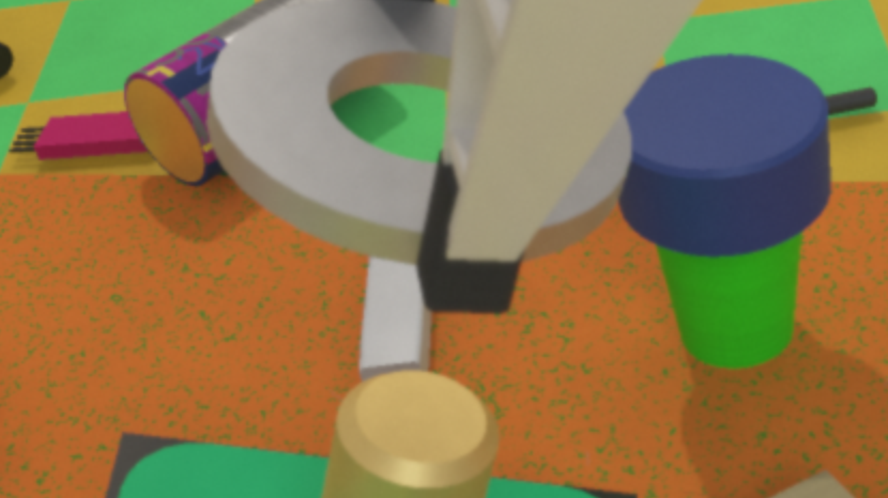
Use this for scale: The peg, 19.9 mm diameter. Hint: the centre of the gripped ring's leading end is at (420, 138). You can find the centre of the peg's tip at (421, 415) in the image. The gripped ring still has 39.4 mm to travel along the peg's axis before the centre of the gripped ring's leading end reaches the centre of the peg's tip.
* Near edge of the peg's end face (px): (412, 461)
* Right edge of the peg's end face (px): (485, 427)
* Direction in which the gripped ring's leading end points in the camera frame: [-0.23, 0.81, 0.54]
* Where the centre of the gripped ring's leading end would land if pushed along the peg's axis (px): (367, 405)
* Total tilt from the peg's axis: 0 deg
